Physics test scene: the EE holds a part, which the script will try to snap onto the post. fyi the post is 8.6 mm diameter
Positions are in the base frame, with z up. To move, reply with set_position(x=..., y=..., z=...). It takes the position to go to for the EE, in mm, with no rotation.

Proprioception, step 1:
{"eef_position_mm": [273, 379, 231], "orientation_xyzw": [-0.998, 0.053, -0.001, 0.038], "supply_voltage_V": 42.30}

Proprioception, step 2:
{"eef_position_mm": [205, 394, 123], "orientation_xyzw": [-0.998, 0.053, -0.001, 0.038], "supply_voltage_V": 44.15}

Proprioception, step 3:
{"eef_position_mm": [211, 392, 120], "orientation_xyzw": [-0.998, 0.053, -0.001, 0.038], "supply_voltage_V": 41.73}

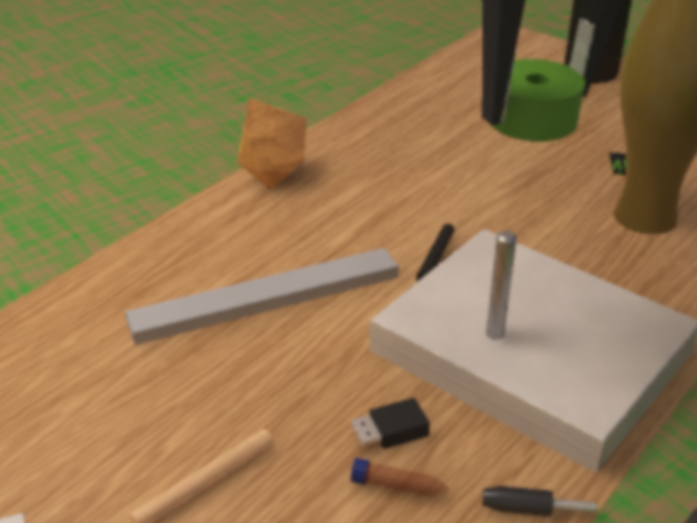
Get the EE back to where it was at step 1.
set_position(x=273, y=379, z=231)
